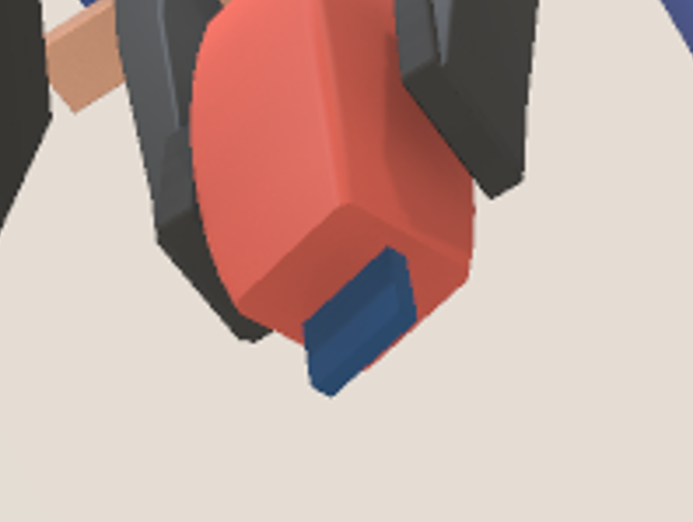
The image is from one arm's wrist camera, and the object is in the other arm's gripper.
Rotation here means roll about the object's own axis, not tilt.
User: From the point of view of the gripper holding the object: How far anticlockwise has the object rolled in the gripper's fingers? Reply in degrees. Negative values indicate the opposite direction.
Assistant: -16

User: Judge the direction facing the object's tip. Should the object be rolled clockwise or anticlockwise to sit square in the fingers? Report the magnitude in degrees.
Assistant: 16° clockwise

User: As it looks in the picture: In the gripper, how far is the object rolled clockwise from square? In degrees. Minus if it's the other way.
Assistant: -16
